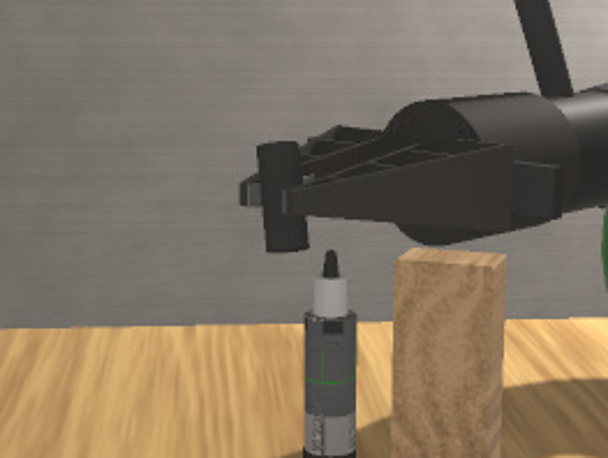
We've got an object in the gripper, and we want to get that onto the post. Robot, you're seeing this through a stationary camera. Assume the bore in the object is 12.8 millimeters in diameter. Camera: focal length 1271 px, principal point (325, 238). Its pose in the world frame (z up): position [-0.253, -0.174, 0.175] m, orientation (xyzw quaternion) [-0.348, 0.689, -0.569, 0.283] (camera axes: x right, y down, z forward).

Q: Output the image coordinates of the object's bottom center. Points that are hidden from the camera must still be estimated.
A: (288, 250)

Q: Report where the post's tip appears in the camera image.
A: (331, 251)

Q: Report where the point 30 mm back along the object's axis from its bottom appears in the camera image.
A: (279, 162)

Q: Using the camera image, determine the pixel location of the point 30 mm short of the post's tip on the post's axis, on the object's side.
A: (331, 166)

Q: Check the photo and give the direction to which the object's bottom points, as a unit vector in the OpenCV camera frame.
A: [0.10, 0.99, -0.10]

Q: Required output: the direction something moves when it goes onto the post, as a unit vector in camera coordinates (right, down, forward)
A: [-0.01, 0.98, 0.19]

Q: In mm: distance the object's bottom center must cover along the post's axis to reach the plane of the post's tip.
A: 4.3 mm

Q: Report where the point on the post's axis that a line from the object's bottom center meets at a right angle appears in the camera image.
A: (331, 239)

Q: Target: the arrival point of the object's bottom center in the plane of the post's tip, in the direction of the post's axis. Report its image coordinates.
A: (288, 263)

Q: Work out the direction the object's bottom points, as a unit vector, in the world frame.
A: [-0.30, 0.09, -0.95]

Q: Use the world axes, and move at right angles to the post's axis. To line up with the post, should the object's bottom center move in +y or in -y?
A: -y

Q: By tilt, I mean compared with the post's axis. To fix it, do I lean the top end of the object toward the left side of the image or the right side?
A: Right side

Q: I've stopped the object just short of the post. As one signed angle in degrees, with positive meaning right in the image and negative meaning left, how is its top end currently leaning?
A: -6°

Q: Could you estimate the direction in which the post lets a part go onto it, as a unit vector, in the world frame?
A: [0.00, 0.00, -1.00]

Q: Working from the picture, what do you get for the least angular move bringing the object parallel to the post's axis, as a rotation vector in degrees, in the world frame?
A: [-5, -17, 0]

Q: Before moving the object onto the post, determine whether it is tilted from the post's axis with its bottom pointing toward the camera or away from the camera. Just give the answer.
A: Toward

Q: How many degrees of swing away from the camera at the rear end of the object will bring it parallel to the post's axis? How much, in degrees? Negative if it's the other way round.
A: -17

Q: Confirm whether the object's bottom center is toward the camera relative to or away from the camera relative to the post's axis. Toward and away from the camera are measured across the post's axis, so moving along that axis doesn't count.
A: Toward

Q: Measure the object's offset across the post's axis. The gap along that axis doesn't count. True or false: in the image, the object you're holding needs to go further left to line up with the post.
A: False

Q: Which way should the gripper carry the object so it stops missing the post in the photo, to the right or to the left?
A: It should carry it to the right.
